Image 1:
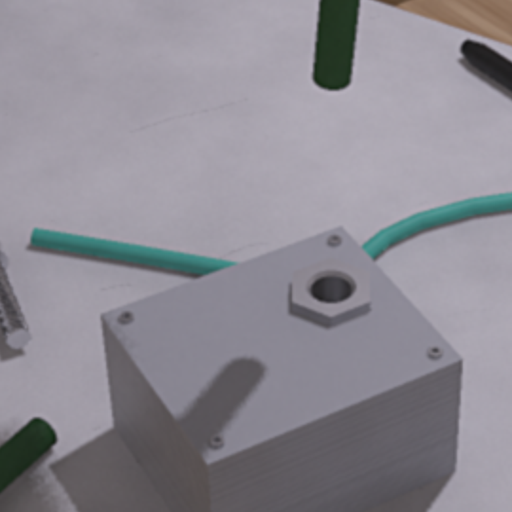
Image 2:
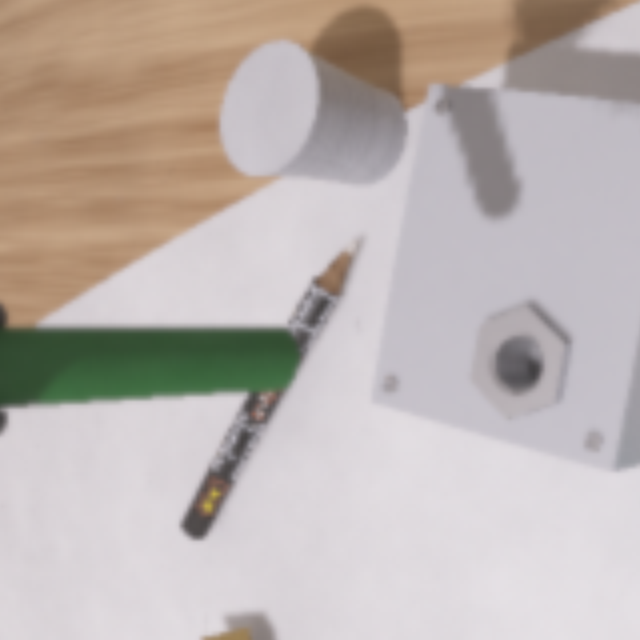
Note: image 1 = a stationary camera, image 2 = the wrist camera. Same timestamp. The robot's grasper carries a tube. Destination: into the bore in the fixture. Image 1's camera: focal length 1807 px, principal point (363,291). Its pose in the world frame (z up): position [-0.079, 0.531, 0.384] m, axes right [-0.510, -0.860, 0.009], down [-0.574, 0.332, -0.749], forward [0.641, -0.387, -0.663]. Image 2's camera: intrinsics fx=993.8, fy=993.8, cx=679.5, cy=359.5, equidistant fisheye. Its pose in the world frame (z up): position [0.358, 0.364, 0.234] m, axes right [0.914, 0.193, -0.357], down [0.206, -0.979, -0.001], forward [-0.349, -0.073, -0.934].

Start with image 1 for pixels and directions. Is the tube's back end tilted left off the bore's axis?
no

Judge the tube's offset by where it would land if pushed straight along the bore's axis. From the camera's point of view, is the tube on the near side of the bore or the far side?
The near side.

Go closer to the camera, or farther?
Farther.

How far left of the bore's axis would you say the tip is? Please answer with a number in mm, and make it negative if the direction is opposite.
-0.3
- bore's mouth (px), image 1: (331,286)
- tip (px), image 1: (331,78)
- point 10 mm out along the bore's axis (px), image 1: (331,259)
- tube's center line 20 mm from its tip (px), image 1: (338,14)
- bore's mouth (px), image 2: (515,362)
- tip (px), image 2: (278,358)
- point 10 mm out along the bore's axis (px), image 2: (491,362)
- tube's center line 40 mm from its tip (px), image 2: (54,365)
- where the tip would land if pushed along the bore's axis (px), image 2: (510,359)
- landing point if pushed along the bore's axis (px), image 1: (332,290)
